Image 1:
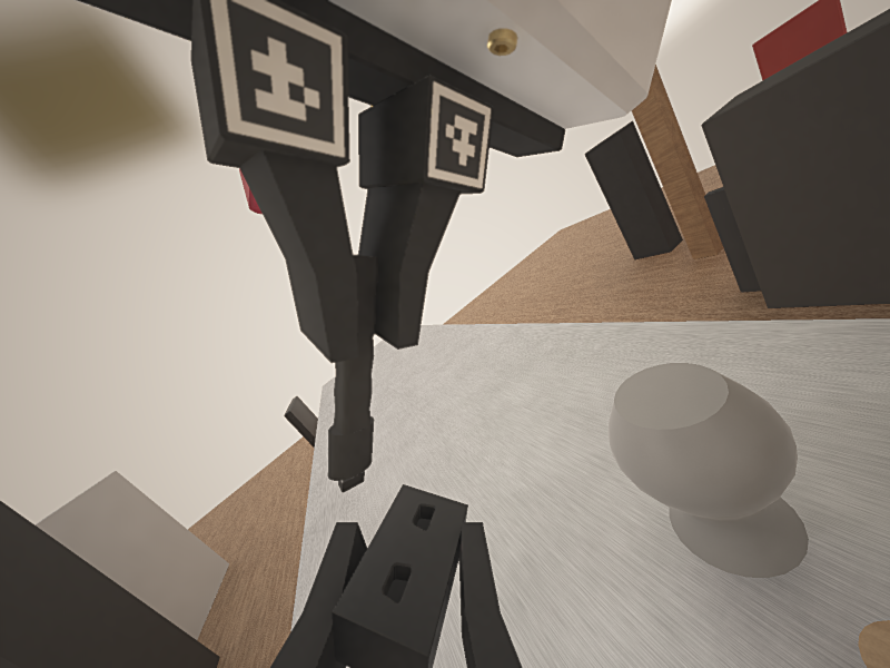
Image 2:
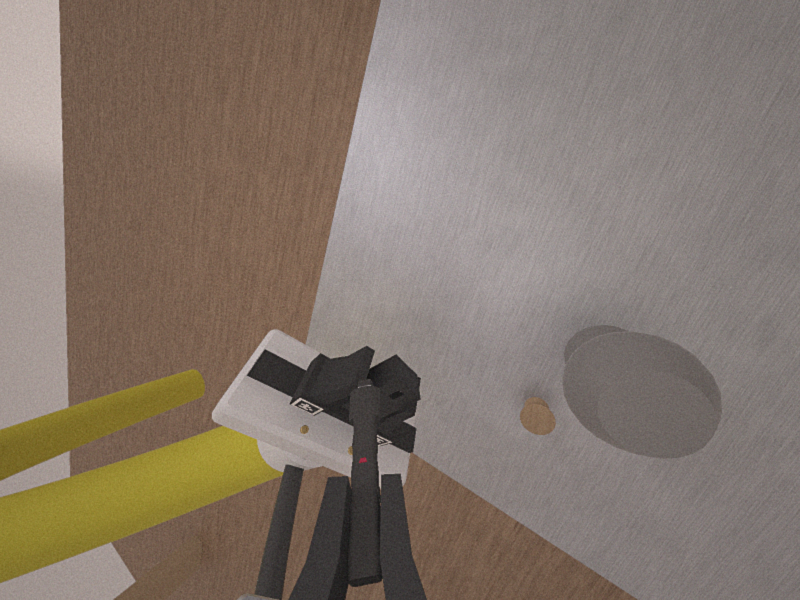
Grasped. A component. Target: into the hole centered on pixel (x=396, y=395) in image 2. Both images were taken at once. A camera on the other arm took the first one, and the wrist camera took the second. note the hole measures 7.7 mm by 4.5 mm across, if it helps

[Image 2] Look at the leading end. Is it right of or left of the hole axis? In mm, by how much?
left, 15.1 mm
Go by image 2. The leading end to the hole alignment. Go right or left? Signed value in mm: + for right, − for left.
15.1
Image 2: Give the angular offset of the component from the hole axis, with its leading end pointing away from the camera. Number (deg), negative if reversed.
3
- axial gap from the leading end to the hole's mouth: 5.1 mm
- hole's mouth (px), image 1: x=424, y=515
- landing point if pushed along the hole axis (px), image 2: x=365, y=374
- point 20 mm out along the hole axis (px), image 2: x=397, y=433
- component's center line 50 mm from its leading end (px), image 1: x=355, y=315
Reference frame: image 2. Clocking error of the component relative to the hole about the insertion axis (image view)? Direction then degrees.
CW 27 deg
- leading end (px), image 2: x=365, y=382
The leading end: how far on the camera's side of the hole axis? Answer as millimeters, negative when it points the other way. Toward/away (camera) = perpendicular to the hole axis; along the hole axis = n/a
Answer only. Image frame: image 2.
16.9
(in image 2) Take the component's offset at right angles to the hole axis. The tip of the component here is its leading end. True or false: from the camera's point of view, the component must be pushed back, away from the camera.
True
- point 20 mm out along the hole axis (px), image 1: x=428, y=458
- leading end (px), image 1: x=350, y=483
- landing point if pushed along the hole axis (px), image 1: x=350, y=496
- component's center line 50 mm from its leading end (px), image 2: x=365, y=512
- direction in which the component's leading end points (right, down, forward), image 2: [-0.11, -0.52, 0.85]
